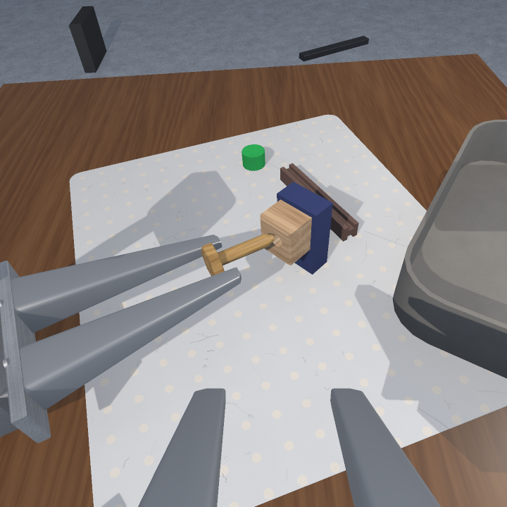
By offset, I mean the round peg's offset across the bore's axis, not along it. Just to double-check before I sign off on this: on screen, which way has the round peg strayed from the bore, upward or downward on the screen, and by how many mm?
Upward, 2.5 mm
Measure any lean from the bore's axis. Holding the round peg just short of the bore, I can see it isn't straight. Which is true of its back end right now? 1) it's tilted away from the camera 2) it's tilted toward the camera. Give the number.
1
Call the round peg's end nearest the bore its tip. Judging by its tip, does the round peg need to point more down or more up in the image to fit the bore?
up
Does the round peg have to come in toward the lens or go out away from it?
out
